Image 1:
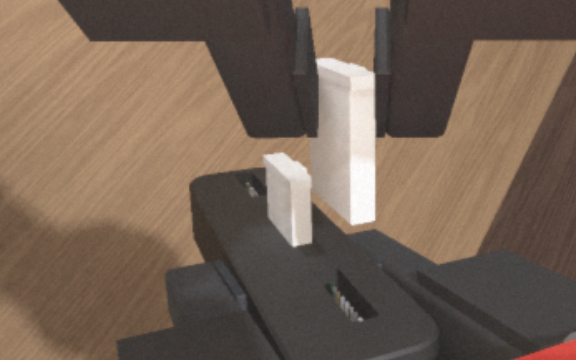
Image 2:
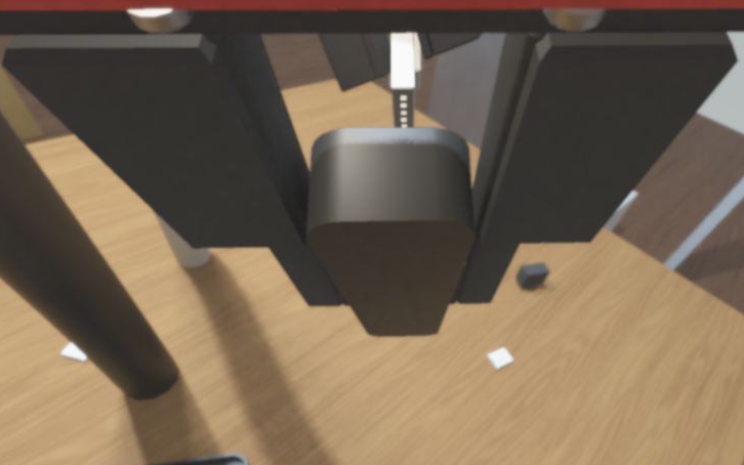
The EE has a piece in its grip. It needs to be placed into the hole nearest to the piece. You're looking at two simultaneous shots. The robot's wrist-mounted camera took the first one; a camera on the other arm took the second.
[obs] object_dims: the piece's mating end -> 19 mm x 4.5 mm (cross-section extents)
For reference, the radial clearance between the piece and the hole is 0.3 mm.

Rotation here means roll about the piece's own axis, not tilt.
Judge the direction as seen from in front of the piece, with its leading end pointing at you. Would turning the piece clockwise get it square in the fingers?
no

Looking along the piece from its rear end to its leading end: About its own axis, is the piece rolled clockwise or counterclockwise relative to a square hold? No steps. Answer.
counterclockwise
